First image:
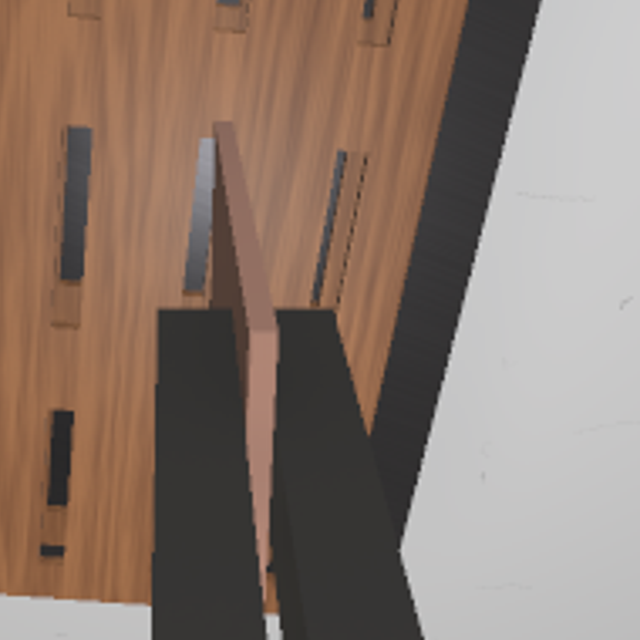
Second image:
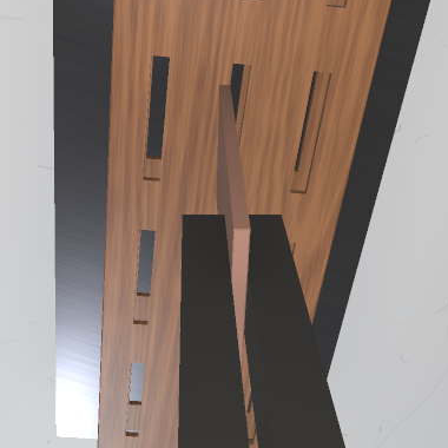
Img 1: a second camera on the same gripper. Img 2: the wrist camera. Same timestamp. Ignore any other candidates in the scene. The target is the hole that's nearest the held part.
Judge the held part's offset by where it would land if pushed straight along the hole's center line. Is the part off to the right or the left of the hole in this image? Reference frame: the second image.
The left

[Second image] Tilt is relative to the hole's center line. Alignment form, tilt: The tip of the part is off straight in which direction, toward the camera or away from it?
The tip is off straight by 2° toward the camera.

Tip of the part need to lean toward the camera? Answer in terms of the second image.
No

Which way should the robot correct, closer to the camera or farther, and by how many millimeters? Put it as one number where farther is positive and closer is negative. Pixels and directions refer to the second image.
-4 mm

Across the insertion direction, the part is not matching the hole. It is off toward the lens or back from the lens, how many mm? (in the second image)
Back from the lens, 4 mm.

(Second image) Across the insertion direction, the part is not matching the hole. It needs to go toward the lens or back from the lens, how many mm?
Toward the lens, 4 mm.

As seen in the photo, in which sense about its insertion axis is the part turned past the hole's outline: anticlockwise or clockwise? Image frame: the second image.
anticlockwise

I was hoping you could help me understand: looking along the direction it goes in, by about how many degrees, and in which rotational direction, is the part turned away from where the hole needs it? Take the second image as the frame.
6° counterclockwise

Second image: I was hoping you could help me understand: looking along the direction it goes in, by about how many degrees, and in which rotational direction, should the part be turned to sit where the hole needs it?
6° clockwise
